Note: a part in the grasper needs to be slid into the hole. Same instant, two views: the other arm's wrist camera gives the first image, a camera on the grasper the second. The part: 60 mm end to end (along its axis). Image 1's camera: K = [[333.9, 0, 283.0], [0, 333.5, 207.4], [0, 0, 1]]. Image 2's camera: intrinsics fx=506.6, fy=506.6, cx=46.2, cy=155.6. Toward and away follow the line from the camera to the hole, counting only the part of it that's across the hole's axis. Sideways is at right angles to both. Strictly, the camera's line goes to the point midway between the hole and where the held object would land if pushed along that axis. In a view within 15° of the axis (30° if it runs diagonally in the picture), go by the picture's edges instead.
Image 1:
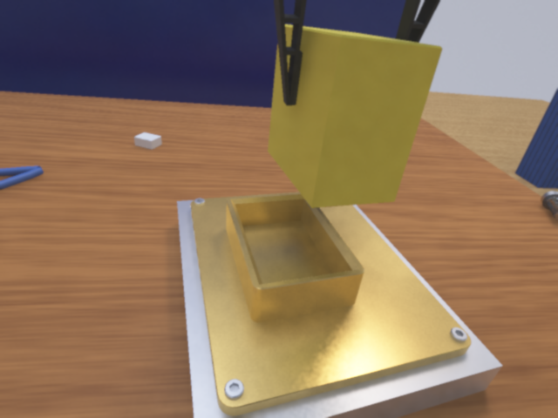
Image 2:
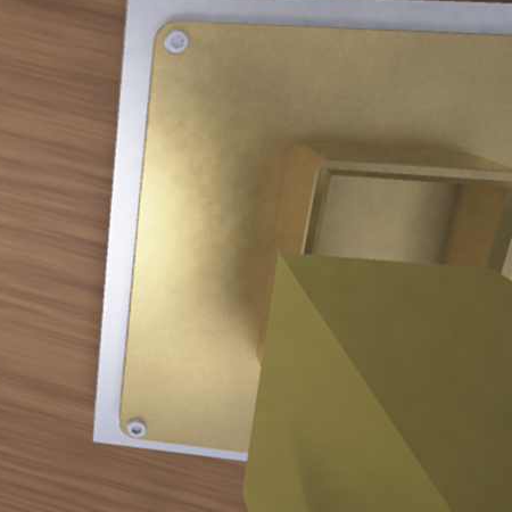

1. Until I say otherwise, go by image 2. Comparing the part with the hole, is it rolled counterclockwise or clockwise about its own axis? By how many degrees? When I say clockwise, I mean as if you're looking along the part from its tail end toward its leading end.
counterclockwise, 1.3°

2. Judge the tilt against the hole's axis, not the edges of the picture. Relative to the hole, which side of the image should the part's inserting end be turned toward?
Left

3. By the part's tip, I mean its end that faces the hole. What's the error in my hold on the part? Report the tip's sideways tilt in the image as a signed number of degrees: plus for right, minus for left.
2.1°

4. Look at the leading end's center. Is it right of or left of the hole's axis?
left

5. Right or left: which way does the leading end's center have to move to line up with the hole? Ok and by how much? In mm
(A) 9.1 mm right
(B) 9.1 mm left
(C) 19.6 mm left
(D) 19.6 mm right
D

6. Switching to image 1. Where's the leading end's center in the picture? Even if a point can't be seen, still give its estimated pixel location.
[323, 174]

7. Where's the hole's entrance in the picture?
[287, 230]

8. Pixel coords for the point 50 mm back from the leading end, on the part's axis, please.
[345, 61]

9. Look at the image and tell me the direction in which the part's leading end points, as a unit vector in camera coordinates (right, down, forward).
[-0.11, 0.86, 0.49]

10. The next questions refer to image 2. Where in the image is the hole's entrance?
[396, 300]

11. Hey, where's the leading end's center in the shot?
[354, 388]

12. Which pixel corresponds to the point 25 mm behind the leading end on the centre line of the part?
[421, 495]

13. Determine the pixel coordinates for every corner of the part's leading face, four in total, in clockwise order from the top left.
[280, 254], [486, 269], [421, 510], [245, 486]

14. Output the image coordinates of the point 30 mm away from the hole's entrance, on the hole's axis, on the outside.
[483, 381]

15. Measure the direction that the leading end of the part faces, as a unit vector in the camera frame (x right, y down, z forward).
[0.14, -0.26, 0.96]

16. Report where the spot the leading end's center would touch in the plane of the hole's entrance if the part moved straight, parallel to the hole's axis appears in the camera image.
[310, 325]

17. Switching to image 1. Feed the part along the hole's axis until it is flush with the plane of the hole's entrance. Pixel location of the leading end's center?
[316, 216]
